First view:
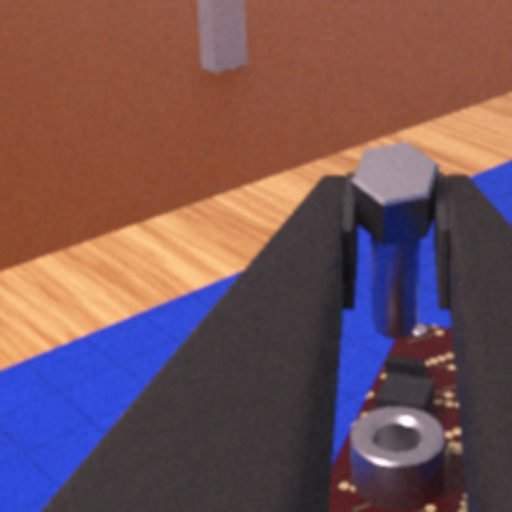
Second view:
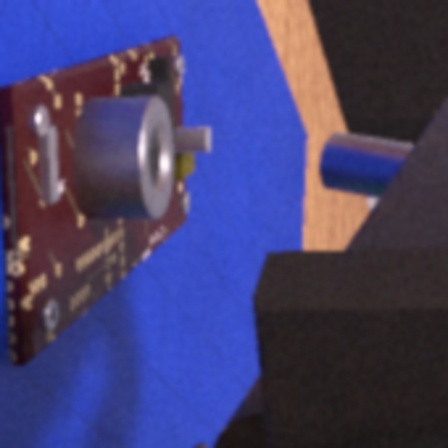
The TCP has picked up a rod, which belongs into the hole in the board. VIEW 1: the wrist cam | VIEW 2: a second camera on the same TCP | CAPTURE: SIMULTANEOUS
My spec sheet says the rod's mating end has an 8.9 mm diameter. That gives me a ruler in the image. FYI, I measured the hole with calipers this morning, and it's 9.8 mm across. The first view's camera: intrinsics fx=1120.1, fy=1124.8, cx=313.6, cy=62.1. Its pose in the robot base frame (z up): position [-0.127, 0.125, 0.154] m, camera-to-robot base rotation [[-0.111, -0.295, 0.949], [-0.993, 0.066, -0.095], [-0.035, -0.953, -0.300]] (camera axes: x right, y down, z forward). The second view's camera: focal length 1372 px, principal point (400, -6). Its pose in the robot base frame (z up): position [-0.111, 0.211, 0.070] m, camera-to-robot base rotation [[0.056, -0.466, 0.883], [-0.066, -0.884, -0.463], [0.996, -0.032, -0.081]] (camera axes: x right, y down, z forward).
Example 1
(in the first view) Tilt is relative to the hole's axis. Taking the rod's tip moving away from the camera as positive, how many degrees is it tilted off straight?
23°
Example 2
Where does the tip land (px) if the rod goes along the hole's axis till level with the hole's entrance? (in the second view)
(153, 164)
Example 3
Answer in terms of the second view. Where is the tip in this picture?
(333, 160)
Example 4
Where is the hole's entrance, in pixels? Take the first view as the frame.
(397, 433)
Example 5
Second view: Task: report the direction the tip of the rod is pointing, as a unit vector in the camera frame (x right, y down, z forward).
[-0.89, -0.10, 0.44]
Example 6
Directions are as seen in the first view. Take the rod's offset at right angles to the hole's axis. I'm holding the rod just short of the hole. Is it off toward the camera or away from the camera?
It's off toward the camera.
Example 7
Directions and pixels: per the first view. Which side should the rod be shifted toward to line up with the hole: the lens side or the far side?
the far side
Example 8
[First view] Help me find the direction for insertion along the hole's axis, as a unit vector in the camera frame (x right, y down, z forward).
[0.03, 0.95, 0.30]
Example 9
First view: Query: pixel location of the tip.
(394, 319)
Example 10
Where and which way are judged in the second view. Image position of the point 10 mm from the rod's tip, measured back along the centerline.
(392, 171)
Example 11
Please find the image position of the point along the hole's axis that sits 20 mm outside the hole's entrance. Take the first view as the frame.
(396, 346)
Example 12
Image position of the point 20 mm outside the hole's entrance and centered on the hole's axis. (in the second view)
(285, 154)
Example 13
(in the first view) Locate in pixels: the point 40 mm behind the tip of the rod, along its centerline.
(395, 174)
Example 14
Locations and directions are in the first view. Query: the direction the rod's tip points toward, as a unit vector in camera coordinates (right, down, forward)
[0.04, 0.76, 0.65]
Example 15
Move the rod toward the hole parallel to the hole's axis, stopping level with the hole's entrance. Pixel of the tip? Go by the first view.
(396, 444)
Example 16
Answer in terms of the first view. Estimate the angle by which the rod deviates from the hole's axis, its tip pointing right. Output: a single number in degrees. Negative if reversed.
-1
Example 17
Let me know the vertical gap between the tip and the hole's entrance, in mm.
27.9 mm
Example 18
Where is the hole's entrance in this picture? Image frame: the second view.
(159, 157)
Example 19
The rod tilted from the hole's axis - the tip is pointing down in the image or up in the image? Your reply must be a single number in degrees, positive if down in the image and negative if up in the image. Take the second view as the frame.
-10
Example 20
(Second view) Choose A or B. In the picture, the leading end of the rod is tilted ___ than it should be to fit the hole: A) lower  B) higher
B
